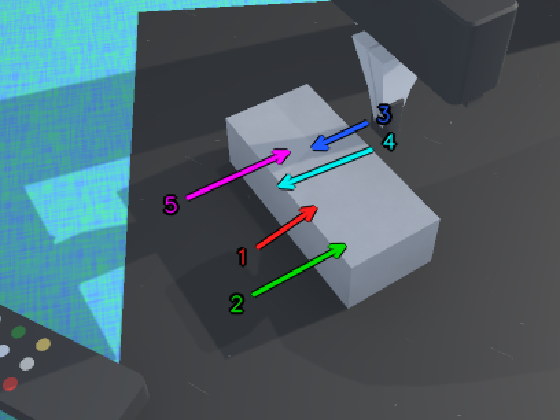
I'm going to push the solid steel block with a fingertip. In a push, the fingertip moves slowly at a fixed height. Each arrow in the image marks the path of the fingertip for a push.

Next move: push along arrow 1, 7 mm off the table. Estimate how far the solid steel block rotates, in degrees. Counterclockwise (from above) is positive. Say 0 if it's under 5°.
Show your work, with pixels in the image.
The push goes from (258, 247) to (313, 208).
In the image, it goes mostly right.
The center of mass is at (326, 187). Projected to the push's height, it's at (325, 201).
The push's line passes through the center of mass.
Pushing right, through the center of mass, slides it with almost no turn.
Answer: 0
